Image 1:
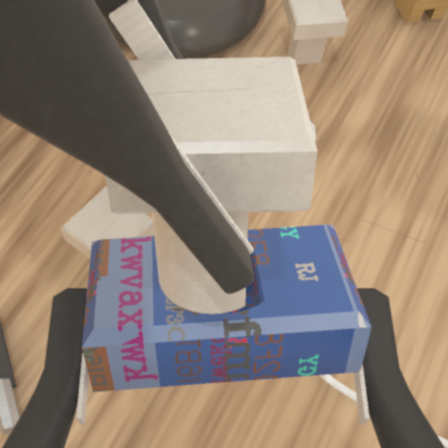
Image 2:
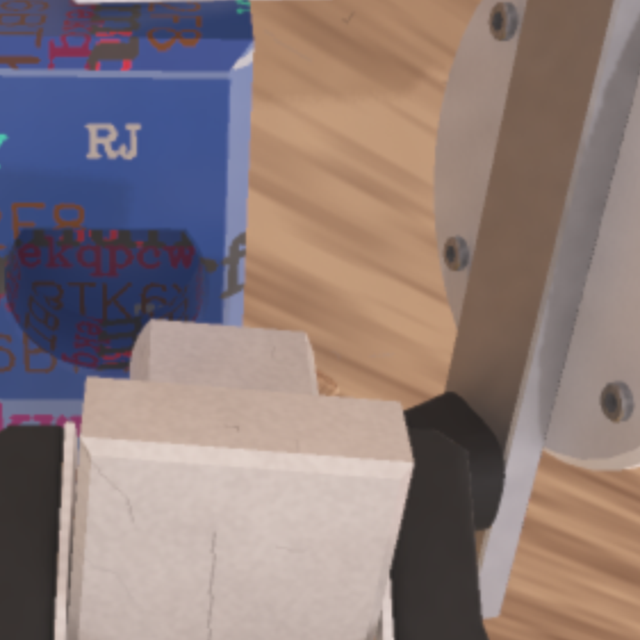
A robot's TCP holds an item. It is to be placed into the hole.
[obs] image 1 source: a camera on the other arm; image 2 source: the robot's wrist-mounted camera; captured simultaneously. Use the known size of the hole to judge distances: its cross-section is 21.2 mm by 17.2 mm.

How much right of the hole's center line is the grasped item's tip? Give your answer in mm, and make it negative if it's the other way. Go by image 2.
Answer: 12.5
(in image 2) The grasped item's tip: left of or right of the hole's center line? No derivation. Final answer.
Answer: Right
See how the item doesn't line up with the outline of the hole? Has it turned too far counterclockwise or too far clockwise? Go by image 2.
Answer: clockwise
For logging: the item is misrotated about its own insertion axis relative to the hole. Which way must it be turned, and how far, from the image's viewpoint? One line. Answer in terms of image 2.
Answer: counterclockwise 5 degrees
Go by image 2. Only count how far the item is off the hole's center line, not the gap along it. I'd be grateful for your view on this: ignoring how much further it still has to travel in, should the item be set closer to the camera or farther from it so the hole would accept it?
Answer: closer
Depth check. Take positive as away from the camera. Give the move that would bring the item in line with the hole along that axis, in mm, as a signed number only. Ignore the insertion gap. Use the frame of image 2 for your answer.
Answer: -2.7
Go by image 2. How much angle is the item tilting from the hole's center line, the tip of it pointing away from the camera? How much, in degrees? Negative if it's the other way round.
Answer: 0
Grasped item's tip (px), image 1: x=212, y=274
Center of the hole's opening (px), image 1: x=223, y=273
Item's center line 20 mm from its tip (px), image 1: x=210, y=177
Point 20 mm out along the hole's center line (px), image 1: x=222, y=190
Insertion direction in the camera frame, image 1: [0.03, 0.73, 0.69]
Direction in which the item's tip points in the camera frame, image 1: [0.03, 0.73, 0.69]
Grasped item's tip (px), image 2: x=222, y=370
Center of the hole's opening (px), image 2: x=104, y=288
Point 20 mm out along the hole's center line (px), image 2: x=93, y=391
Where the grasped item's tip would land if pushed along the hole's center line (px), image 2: x=220, y=314
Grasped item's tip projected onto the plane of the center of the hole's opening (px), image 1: x=213, y=319
